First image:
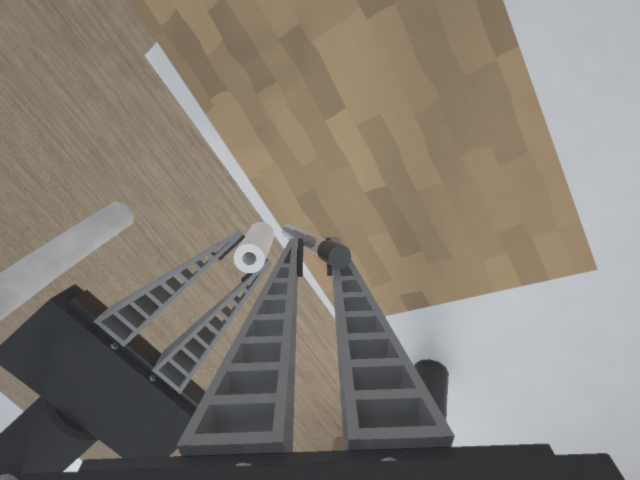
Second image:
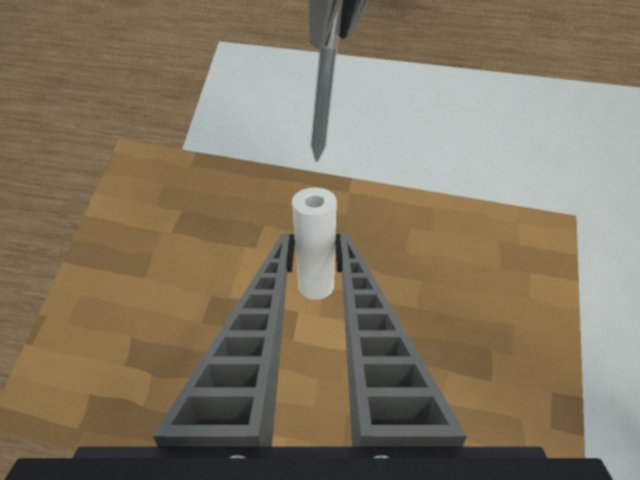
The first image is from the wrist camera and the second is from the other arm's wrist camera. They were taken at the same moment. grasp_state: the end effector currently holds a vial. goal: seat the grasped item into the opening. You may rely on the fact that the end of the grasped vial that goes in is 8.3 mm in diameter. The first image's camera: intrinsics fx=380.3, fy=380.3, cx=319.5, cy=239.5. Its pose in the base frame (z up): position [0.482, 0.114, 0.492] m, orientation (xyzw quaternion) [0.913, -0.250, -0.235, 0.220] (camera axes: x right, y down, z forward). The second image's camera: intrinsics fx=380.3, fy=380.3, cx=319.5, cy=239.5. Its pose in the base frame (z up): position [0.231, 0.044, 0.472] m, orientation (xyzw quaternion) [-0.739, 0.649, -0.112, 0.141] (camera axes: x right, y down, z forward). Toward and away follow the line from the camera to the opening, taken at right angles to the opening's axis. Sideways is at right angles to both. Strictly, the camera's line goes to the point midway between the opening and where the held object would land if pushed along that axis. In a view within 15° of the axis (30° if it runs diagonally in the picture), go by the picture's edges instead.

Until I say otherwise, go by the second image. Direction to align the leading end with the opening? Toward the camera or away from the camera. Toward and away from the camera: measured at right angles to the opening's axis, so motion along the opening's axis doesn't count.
toward

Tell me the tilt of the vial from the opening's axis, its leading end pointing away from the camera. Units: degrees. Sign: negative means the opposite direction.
-18

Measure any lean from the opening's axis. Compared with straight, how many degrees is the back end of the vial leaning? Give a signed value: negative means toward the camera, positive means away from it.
+18°

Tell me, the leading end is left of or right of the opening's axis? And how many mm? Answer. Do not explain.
1.5 mm right

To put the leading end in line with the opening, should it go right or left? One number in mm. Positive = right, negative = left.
-1.5

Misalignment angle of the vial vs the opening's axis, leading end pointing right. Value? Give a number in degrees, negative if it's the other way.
-7

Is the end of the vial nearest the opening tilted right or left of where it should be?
left

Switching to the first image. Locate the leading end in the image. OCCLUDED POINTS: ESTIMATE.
(285, 229)

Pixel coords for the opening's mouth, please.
(249, 258)

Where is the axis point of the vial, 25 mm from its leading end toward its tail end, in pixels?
(295, 234)

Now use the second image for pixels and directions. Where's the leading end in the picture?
(316, 161)

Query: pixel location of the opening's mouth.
(314, 200)

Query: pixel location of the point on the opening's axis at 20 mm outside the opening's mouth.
(313, 163)

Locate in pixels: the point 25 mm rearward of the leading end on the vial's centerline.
(321, 110)

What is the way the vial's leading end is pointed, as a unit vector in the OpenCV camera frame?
[-0.11, 0.90, 0.43]

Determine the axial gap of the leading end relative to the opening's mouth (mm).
1.0

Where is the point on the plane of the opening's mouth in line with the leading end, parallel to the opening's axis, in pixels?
(316, 163)

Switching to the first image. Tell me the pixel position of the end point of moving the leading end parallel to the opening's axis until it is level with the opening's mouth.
(285, 228)

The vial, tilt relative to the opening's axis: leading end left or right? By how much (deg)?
14° left

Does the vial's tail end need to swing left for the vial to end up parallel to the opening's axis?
yes
